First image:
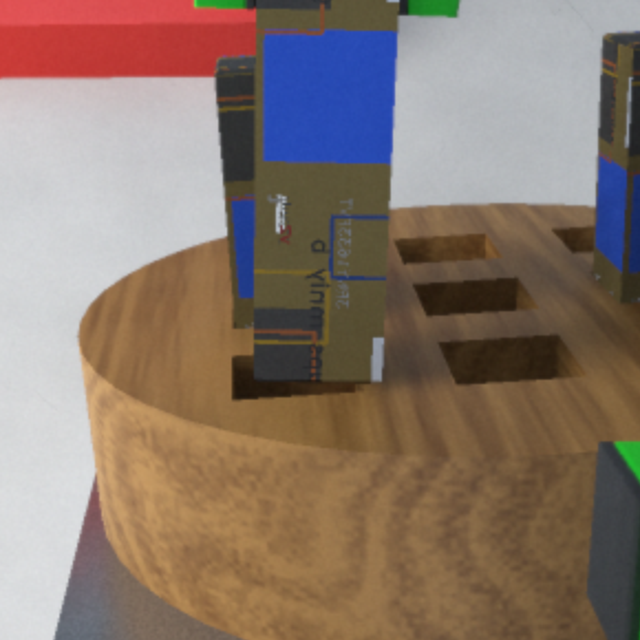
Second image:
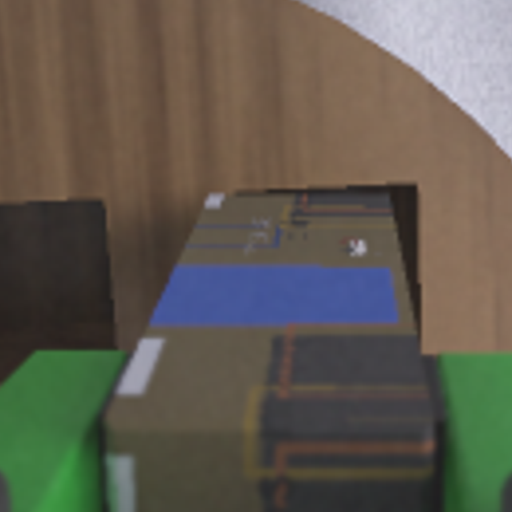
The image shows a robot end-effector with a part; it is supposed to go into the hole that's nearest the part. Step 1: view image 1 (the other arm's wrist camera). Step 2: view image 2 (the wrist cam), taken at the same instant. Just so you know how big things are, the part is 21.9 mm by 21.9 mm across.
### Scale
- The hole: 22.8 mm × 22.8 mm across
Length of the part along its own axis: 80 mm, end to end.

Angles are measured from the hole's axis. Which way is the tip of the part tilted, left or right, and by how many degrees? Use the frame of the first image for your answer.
Left, 4 degrees
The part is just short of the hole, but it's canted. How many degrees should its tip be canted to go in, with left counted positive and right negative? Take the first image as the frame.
-4°
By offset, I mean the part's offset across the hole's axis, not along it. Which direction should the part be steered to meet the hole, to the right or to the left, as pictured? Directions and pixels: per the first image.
It should be steered to the left.
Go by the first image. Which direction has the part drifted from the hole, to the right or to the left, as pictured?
It has drifted to the right.
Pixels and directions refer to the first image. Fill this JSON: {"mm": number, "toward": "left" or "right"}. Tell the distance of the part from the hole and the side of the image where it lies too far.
{"mm": 3.9, "toward": "right"}
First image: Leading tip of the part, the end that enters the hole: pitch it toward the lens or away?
Away
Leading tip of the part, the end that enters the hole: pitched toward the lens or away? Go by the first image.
Toward the lens
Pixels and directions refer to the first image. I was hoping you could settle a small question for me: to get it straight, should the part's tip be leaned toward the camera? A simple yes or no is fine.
No
